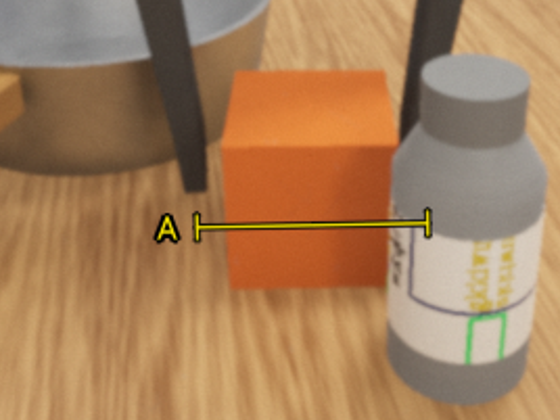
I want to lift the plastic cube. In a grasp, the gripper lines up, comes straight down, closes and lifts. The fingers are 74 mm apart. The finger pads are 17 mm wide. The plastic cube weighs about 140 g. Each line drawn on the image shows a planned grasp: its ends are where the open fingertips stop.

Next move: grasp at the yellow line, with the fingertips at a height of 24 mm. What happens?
It's held firmly, and lifts cleanly.
